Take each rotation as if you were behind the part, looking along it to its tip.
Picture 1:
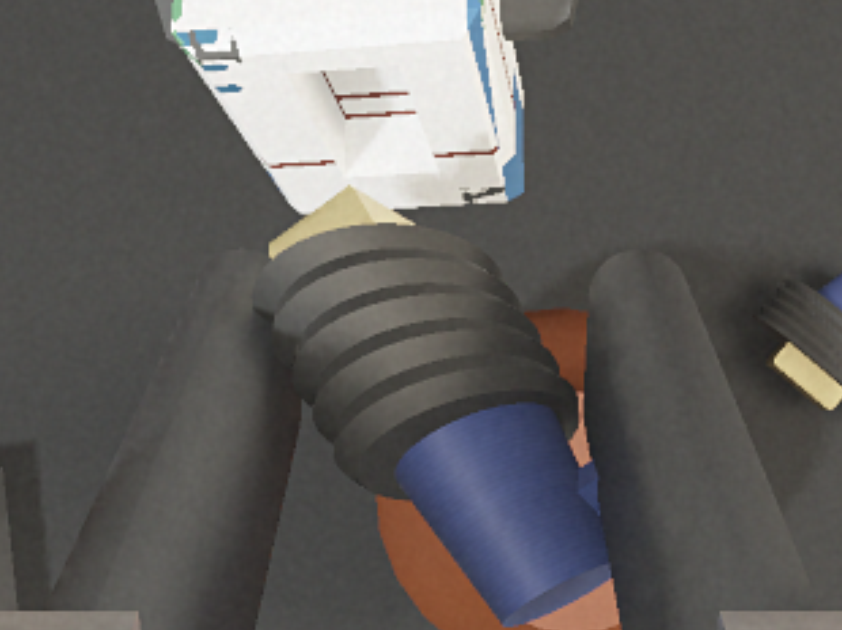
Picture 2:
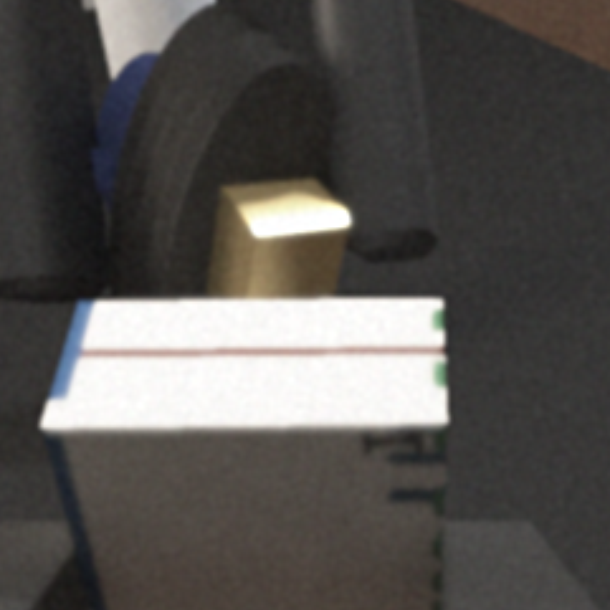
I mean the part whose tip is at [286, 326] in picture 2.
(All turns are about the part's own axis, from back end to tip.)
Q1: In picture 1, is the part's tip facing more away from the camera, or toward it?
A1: away

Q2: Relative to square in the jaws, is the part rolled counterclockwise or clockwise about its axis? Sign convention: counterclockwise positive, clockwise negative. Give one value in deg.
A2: 23

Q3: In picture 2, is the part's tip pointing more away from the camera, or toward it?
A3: toward
